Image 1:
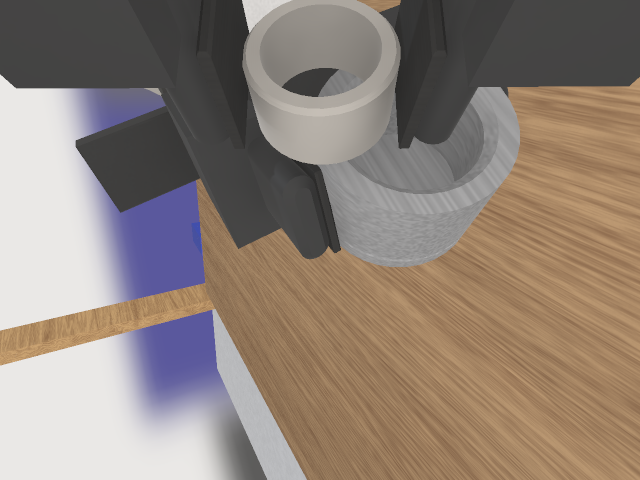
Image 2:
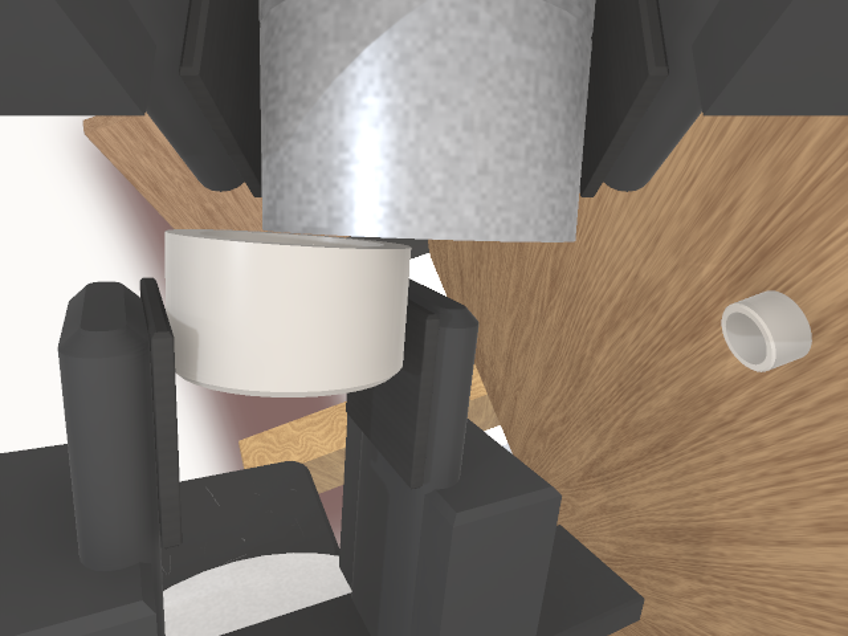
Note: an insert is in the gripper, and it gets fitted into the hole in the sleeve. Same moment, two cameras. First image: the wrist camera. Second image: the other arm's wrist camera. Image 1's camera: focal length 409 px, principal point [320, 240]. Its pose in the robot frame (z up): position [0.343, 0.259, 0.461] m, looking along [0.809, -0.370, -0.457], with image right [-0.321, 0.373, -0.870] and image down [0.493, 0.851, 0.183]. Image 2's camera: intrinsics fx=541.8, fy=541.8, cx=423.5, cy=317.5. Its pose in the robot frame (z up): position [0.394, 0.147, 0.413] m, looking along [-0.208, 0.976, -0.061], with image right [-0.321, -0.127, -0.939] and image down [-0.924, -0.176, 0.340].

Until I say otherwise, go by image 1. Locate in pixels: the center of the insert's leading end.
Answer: [323, 107]
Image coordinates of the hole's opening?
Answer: [414, 122]
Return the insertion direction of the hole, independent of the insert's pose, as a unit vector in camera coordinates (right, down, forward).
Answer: [0.01, 0.39, 0.92]
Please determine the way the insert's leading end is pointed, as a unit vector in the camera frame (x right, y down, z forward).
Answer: [0.04, 0.37, 0.93]
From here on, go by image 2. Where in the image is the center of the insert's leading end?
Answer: [294, 238]
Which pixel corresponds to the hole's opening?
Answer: [419, 234]
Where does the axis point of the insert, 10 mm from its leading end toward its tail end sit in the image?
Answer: [291, 327]
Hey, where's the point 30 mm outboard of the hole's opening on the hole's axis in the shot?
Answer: [412, 450]
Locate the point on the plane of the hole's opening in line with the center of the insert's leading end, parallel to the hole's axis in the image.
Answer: [294, 232]
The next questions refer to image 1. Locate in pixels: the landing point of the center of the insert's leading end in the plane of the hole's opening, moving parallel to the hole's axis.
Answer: [323, 109]
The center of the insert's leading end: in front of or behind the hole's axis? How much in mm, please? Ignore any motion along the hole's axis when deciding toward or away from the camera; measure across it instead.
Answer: 0.3 mm behind
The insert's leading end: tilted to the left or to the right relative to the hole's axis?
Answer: Right
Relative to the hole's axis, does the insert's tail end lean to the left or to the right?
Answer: Left
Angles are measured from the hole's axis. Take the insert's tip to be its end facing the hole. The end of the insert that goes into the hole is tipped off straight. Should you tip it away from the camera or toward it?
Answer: toward
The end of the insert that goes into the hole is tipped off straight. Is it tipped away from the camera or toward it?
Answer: away
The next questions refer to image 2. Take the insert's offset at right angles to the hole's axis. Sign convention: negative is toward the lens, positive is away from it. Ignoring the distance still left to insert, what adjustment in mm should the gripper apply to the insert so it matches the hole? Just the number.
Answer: 9.7
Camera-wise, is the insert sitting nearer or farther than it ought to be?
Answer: nearer
